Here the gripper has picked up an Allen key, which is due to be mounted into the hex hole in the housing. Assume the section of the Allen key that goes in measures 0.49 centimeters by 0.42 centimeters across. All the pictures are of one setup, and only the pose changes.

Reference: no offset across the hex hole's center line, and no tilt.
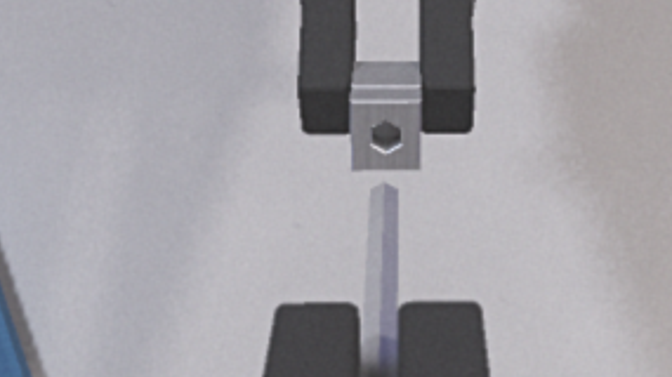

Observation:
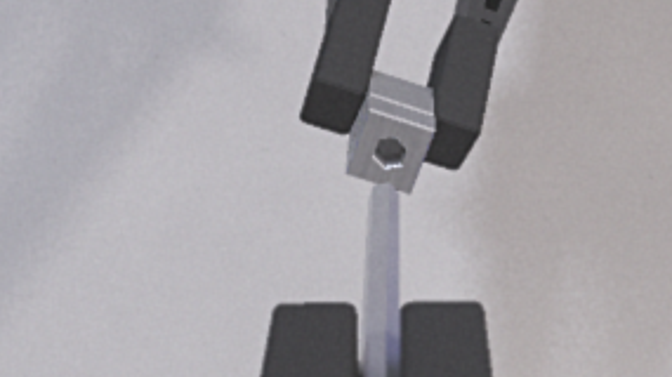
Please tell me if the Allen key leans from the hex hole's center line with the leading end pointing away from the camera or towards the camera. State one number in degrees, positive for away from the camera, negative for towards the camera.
0

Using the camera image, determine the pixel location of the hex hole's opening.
(389, 152)

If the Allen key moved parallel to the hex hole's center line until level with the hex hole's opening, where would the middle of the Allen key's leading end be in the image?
(385, 134)

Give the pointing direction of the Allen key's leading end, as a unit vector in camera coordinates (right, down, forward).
[-0.04, -0.30, 0.95]

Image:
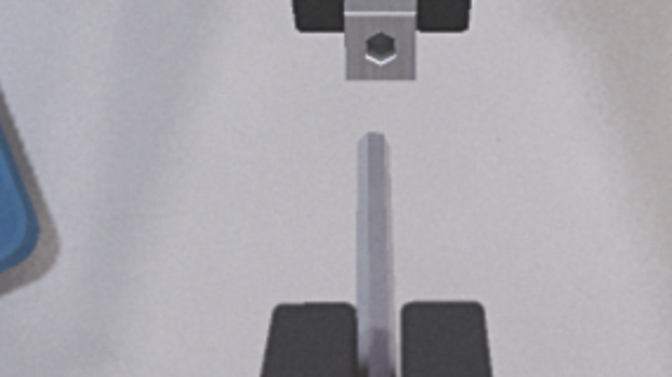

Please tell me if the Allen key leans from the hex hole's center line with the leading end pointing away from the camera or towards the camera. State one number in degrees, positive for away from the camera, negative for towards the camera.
0

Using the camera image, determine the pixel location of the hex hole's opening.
(380, 48)

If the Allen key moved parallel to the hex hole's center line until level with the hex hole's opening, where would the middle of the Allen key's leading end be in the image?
(376, 56)

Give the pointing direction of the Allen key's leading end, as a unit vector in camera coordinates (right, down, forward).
[-0.06, -0.46, 0.88]

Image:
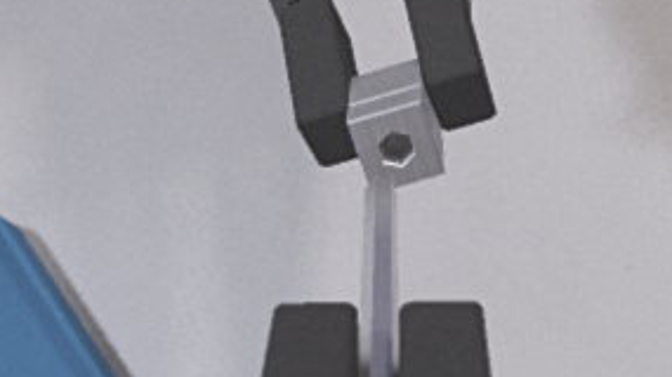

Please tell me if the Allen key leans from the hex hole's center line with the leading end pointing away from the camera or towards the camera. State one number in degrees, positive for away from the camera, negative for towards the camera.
-1

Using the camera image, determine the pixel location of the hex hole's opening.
(396, 149)

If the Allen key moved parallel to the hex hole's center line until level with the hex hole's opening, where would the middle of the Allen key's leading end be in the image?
(381, 177)

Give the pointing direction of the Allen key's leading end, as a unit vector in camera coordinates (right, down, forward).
[-0.04, -0.32, 0.95]

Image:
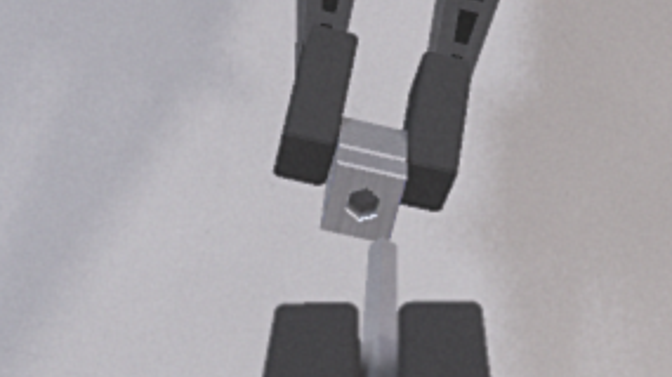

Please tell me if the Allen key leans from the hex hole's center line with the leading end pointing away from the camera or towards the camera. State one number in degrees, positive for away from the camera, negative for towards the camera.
10

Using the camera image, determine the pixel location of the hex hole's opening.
(363, 204)

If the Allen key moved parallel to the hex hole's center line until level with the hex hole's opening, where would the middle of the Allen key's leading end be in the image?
(384, 201)

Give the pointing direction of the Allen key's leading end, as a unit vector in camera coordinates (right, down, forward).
[-0.04, -0.13, 0.99]

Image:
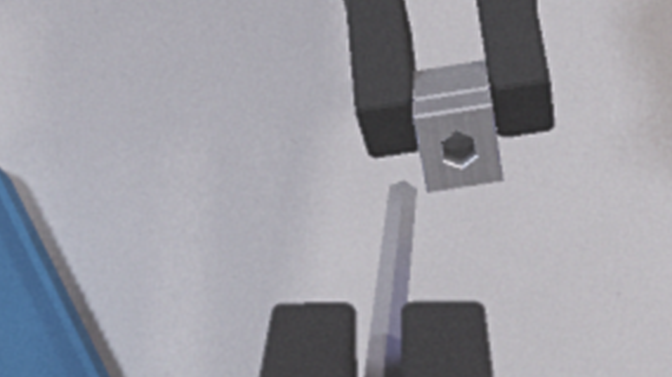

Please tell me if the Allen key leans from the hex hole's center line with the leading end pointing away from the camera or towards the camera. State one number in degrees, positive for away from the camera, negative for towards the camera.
0

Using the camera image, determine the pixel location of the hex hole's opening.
(458, 149)

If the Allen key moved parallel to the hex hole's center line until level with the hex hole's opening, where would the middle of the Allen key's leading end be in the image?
(402, 189)

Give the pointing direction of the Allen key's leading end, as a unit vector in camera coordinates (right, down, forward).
[0.01, -0.31, 0.95]

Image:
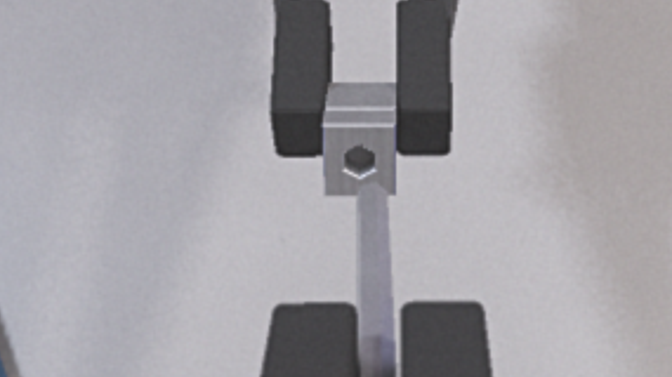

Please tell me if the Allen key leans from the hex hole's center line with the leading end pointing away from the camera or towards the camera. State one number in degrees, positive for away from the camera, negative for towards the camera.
0

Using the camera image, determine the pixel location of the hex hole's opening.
(359, 161)

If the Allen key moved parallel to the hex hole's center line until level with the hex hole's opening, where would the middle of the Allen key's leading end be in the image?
(374, 150)

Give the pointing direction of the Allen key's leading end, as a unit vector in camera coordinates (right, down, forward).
[-0.07, -0.31, 0.95]

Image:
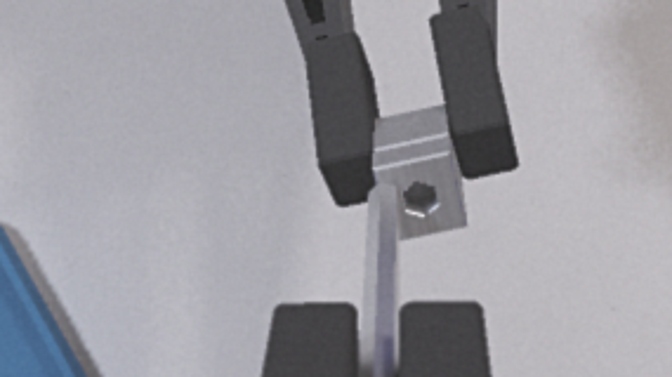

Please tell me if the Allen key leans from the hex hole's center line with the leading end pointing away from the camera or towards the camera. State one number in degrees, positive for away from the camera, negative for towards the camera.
0

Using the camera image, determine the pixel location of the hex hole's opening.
(420, 198)

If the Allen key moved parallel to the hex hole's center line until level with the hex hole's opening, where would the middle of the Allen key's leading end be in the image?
(384, 195)

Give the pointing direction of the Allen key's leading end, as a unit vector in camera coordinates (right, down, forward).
[-0.04, -0.30, 0.95]
